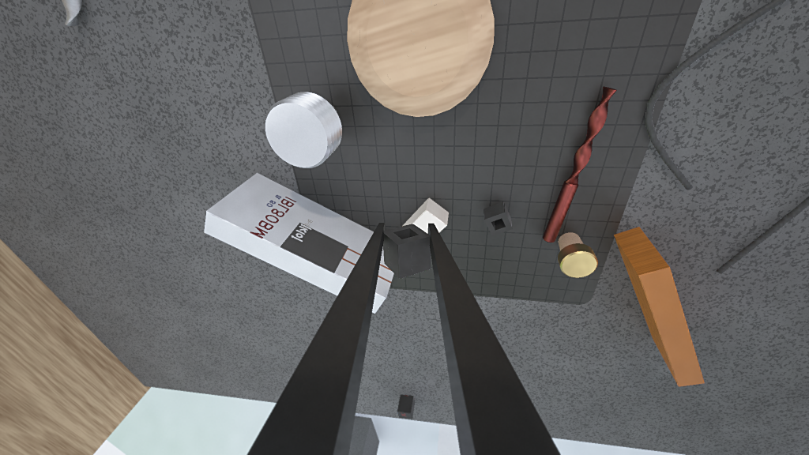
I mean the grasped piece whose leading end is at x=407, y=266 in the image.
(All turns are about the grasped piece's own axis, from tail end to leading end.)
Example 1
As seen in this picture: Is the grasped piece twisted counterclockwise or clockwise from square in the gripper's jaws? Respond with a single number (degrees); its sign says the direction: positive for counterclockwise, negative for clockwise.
29

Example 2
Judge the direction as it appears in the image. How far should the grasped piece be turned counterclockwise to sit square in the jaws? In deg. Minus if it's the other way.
-29
